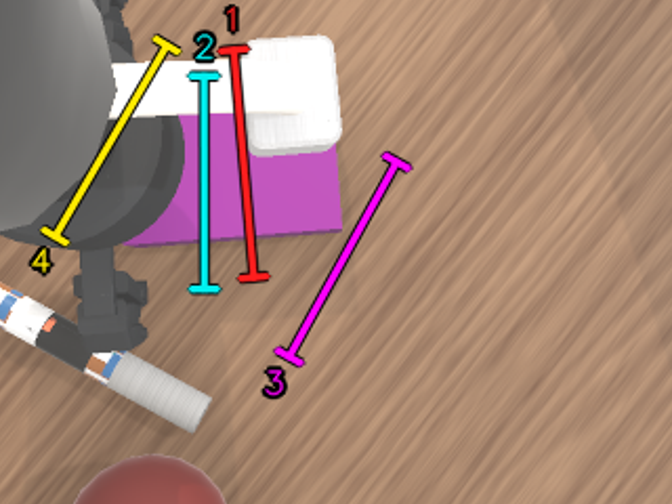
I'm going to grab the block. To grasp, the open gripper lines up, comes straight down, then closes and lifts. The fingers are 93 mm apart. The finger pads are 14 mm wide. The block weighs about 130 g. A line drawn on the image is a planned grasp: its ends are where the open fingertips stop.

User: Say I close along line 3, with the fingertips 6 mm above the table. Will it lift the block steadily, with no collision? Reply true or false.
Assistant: false
